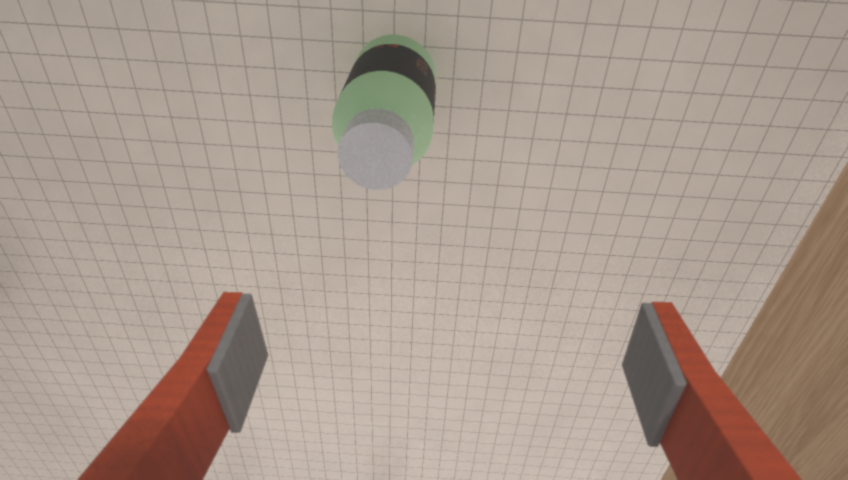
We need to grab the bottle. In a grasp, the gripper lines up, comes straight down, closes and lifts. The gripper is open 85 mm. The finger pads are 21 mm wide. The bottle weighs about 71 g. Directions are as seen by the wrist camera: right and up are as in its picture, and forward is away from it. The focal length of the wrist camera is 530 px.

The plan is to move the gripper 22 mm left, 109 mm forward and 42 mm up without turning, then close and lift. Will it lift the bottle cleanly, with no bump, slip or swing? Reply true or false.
false

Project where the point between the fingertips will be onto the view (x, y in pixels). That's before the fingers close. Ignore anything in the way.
(384, 191)

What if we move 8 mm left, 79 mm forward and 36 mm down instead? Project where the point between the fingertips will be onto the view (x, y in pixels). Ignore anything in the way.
(415, 389)

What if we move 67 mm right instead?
(735, 329)

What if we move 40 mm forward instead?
(438, 307)

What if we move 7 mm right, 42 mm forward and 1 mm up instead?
(461, 304)
